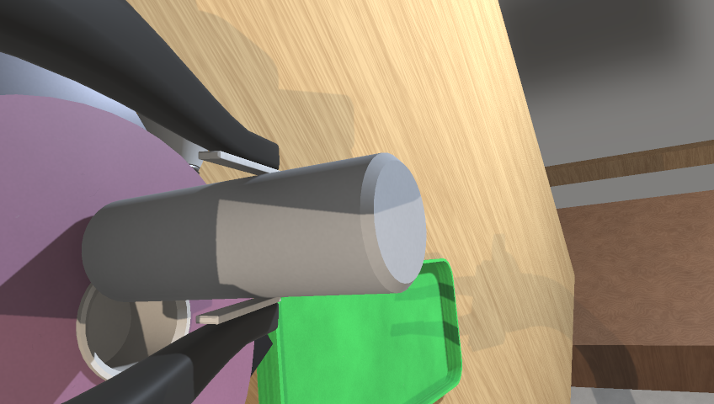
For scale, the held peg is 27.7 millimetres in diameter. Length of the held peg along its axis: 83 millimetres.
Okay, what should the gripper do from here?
Shift the held peg 19.0 mm toward the bottom of the picture and 5.0 mm further from the camera. Then push it straight in.
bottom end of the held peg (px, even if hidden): (126, 250)
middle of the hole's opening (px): (141, 319)
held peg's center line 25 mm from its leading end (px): (191, 243)
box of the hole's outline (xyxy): [92, 268, 181, 372]
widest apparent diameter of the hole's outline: 105 px
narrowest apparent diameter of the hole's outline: 87 px
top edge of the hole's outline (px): (139, 268)
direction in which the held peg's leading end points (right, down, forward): [-0.87, 0.12, 0.48]
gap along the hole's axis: 1.2 mm
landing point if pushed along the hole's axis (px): (123, 251)
